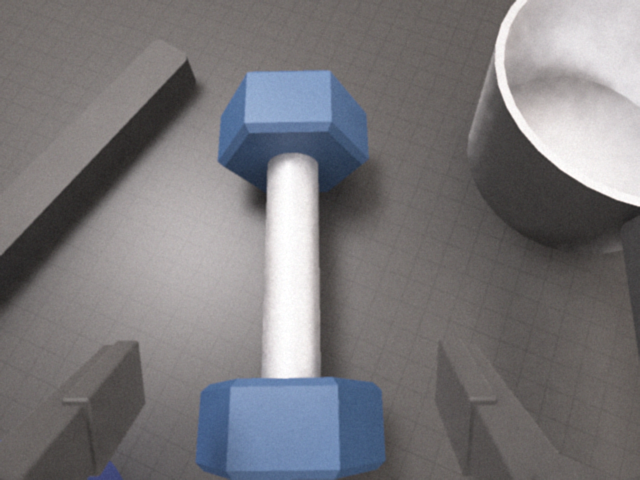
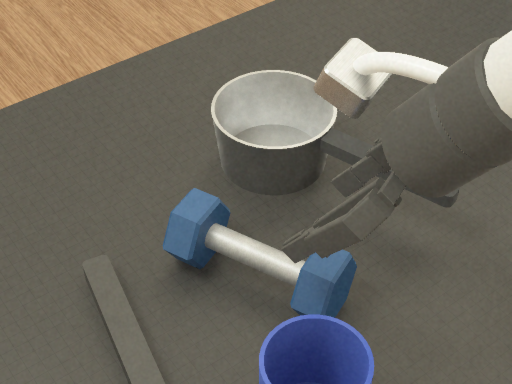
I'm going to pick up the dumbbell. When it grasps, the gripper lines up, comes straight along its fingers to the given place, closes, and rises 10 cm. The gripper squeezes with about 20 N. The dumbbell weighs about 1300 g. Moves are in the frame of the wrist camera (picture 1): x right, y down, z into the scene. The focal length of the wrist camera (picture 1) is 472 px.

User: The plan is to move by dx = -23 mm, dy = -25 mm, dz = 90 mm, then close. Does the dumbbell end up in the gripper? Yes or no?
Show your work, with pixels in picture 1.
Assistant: Open fingertips: (166, 261) and (335, 260)
Their height above the table: 28 mm
Way in: clear.
The fingers overlap it by 25 mm from their tips.
Width at the pads: 23 mm
Once gripped, the pads press on it head-on.
Weight: about 1300 g
Center of mass: (292, 265)
The pads can hold that.
Answer: Yes

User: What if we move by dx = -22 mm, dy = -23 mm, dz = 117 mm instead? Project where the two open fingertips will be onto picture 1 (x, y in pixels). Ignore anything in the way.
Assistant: (186, 263) and (336, 262)

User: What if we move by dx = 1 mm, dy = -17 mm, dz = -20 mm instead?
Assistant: (111, 319) and (463, 318)

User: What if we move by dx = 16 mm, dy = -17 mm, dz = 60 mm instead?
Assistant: (242, 286) and (440, 285)

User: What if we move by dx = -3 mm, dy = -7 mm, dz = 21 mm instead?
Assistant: (158, 331) and (409, 330)

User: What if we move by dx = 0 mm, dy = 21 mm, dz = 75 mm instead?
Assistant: (209, 371) and (392, 371)

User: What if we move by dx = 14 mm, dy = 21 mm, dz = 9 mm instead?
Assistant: (204, 438) and (479, 437)

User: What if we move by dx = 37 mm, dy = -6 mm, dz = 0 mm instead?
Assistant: (284, 351) and (578, 350)
